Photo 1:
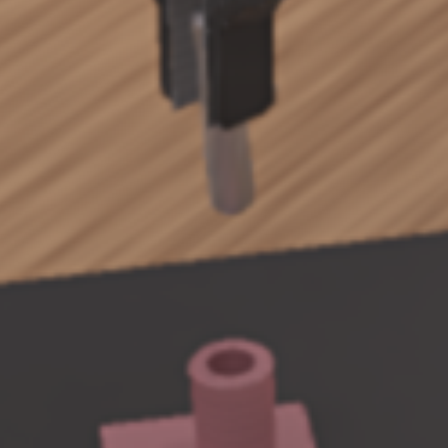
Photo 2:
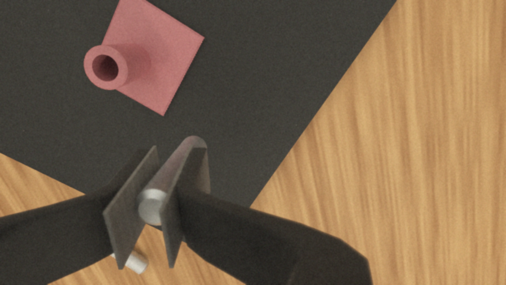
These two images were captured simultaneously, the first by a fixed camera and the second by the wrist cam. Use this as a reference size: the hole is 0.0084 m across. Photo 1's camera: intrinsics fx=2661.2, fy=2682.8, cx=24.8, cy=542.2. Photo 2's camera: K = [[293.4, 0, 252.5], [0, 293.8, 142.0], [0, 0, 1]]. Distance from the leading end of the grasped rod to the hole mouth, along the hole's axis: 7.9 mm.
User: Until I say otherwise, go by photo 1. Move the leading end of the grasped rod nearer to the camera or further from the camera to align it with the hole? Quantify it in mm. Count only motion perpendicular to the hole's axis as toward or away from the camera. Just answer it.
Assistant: 36.9 mm nearer
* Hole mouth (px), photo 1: (231, 362)
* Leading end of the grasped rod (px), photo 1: (232, 206)
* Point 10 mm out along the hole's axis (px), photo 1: (228, 311)
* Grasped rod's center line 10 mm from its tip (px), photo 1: (228, 157)
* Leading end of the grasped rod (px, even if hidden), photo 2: (195, 146)
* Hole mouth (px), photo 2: (105, 68)
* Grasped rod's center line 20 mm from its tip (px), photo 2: (178, 171)
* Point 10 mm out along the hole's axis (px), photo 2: (88, 72)
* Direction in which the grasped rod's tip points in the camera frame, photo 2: [0.02, -0.30, 0.95]
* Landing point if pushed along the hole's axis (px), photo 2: (199, 138)
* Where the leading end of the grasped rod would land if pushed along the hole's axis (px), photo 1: (235, 244)

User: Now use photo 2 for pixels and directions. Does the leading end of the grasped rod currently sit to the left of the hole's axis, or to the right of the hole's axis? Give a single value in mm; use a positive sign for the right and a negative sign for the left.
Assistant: 28.4
